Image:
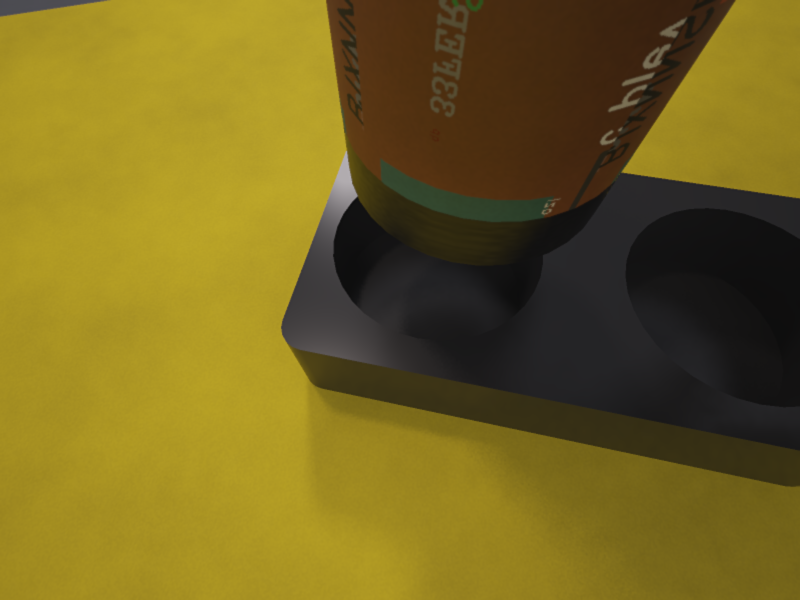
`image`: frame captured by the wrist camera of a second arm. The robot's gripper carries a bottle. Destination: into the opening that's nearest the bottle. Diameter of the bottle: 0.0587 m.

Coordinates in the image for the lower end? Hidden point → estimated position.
x=474, y=162
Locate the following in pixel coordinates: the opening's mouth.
x=437, y=244
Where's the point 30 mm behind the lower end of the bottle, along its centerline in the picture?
x=501, y=38
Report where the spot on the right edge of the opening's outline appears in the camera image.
x=543, y=259
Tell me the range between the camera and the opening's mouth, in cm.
13.0 cm
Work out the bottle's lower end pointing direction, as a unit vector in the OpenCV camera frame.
[-0.01, 0.44, 0.90]
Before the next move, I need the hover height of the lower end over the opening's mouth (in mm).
30.1 mm
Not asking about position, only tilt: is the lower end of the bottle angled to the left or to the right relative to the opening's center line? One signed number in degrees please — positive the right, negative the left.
-1
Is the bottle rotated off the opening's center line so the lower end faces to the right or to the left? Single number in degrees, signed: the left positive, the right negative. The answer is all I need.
+1
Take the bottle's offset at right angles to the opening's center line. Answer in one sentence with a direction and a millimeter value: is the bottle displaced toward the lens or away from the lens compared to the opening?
It is displaced 3.0 mm away from the lens.
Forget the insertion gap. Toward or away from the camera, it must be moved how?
Toward the camera
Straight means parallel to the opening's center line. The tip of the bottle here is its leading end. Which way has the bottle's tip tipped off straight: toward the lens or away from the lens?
Away from the lens, by 2°.
